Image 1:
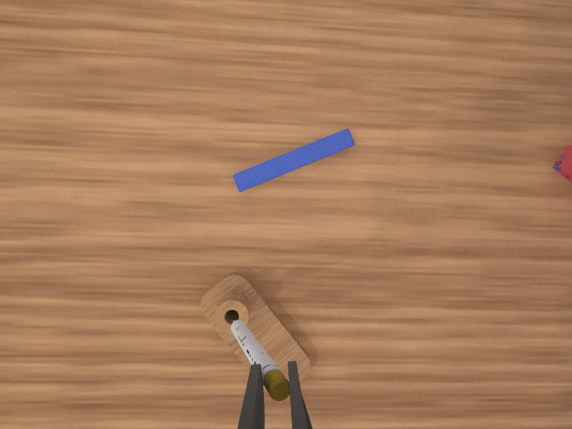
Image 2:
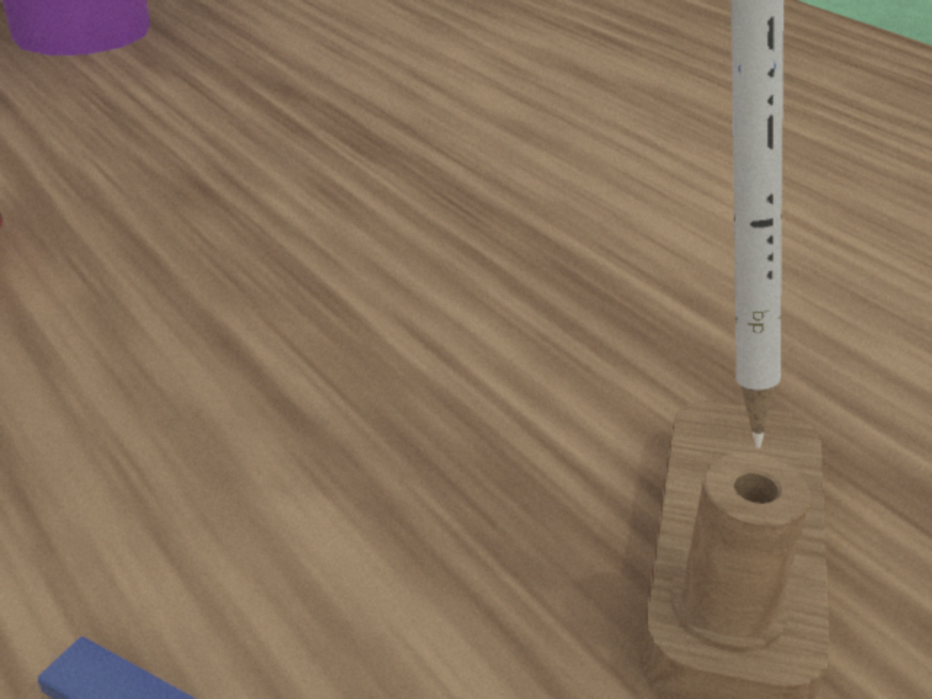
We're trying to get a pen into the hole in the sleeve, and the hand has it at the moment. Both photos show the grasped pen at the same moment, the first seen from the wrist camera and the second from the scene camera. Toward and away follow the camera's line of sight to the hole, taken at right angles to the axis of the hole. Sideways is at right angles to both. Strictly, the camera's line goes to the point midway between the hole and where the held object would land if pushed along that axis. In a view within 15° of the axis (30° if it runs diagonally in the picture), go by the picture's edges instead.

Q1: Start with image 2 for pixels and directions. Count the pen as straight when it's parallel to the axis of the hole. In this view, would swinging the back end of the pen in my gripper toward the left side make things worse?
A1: Yes
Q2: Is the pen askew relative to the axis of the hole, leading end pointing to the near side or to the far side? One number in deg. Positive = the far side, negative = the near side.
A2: -5
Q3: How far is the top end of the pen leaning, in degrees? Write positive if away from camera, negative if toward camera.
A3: +5°
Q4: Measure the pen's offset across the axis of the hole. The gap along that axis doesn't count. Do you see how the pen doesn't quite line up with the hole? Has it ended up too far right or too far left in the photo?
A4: It's ended up too far left.
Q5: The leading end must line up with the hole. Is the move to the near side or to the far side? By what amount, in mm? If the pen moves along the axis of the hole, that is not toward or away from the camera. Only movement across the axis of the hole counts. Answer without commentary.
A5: near side, 1 mm
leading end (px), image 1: (233, 320)
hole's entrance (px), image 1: (231, 317)
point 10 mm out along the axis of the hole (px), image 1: (230, 321)
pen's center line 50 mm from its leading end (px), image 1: (251, 347)
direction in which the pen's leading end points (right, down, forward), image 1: [-0.28, 0.01, 0.96]
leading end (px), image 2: (758, 447)
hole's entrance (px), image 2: (756, 486)
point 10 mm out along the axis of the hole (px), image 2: (766, 445)
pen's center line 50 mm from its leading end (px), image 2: (757, 183)
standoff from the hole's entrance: 9 mm
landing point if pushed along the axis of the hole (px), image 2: (750, 481)
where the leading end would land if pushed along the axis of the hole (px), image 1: (234, 317)
